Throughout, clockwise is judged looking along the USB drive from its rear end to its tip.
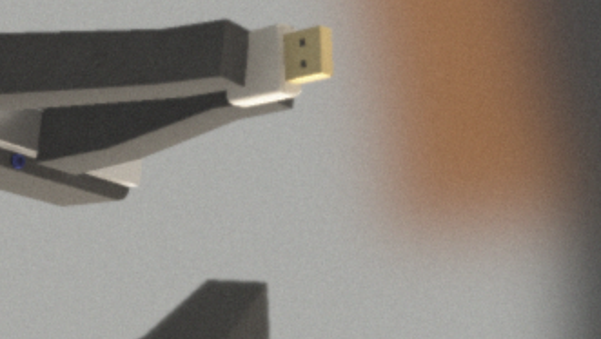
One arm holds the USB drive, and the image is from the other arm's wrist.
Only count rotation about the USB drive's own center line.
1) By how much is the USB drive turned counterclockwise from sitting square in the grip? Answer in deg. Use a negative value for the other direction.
-9
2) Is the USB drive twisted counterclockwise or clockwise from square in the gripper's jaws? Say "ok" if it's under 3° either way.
clockwise
